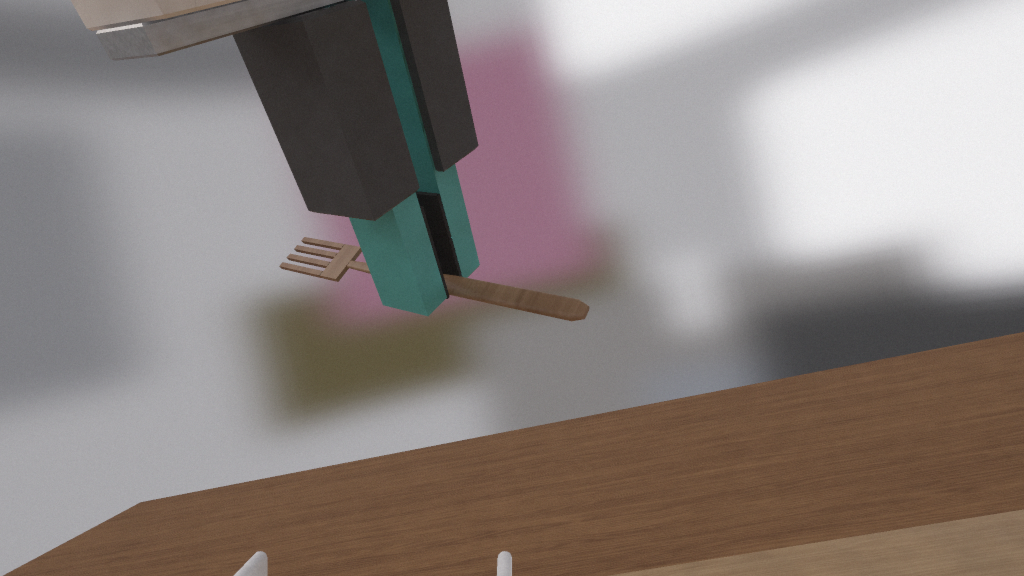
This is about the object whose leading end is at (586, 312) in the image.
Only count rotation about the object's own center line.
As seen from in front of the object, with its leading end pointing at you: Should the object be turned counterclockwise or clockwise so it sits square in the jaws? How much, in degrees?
clockwise, 16°
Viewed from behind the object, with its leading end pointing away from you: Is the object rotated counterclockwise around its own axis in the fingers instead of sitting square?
no
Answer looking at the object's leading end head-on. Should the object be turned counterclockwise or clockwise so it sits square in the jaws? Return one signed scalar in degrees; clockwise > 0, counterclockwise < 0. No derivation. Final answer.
+16
